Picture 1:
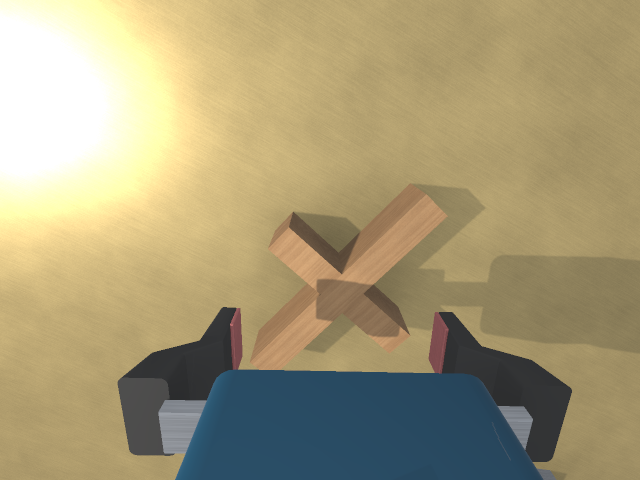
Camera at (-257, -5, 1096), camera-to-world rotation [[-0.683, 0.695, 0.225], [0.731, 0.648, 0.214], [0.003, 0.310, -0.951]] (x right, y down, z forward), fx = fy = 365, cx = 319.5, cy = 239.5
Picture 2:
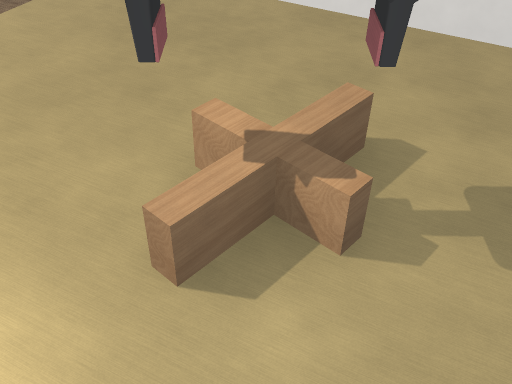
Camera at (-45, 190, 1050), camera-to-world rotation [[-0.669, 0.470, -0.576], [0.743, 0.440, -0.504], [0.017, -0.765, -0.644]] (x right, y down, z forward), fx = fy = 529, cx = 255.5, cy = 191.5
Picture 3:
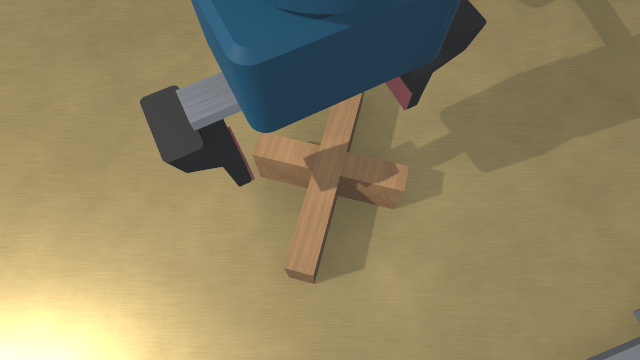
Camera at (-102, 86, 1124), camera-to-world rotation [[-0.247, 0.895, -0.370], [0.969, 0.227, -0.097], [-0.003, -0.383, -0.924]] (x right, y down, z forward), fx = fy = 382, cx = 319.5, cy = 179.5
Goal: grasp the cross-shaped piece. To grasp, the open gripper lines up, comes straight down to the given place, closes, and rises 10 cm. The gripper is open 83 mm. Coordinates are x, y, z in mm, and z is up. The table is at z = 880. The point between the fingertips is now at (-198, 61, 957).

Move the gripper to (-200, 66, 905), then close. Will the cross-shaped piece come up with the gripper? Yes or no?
Yes
